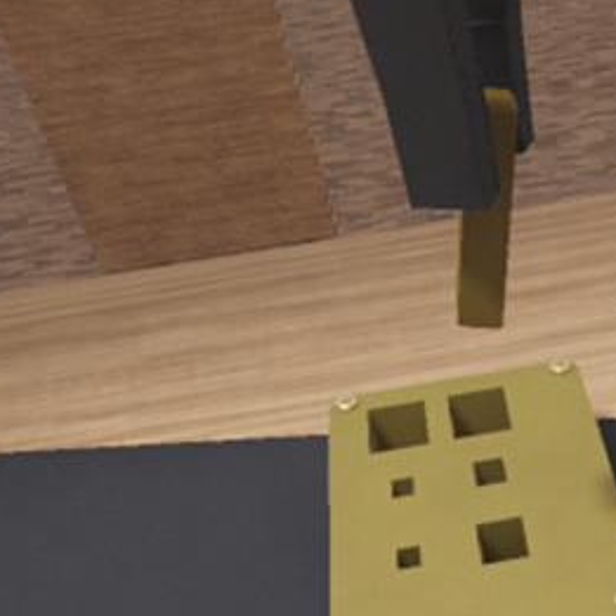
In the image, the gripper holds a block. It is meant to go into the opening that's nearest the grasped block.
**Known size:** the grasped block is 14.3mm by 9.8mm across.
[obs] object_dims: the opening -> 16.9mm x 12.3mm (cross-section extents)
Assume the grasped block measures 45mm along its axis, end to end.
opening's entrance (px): (502, 540)
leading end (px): (478, 315)
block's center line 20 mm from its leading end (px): (483, 225)
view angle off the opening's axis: 51°
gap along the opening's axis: 0.0629 m
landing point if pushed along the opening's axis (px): (520, 536)
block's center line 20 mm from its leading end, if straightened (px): (462, 228)
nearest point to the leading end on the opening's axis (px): (457, 319)

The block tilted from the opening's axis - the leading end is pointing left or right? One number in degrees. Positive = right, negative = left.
-13

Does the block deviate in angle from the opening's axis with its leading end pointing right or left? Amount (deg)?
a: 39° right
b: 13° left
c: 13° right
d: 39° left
b

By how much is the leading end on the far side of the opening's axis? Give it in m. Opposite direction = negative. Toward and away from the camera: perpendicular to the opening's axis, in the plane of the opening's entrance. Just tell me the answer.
0.0000

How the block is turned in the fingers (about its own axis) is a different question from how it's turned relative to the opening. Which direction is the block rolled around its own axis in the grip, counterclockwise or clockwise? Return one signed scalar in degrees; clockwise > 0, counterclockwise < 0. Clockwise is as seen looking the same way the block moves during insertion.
-19

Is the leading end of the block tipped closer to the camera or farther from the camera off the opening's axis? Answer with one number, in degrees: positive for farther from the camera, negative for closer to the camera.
-4

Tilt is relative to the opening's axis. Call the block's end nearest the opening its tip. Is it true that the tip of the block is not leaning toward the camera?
No
